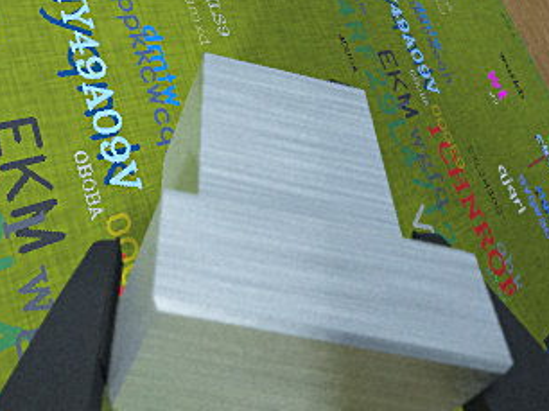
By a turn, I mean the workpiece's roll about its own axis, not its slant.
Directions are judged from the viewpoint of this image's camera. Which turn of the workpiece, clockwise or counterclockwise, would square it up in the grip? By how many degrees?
counterclockwise, 18 deg
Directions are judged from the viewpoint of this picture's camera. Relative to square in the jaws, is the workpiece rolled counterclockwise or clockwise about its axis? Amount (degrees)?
clockwise, 18 deg
